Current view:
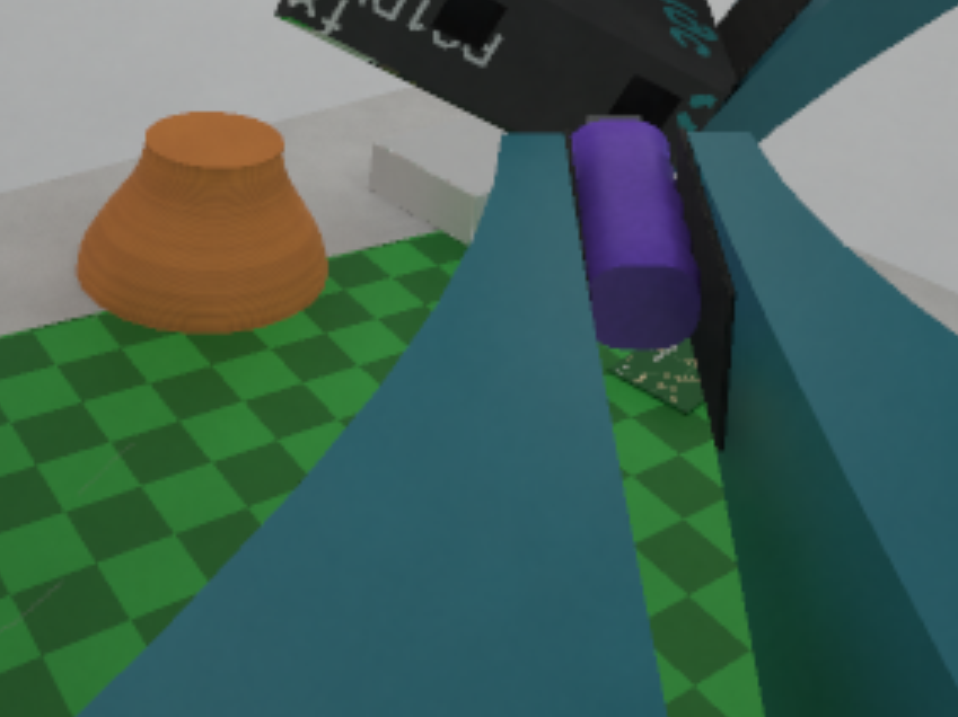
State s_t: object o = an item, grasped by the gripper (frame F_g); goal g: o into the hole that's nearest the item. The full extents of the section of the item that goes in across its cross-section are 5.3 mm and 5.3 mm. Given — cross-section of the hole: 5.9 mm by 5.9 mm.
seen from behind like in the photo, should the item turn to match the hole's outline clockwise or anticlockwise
clockwise
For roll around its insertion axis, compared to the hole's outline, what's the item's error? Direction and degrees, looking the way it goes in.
Counterclockwise 30°
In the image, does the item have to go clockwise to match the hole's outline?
Yes.
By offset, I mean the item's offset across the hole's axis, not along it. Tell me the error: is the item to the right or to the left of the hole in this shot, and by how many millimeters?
To the left, 3.7 millimeters
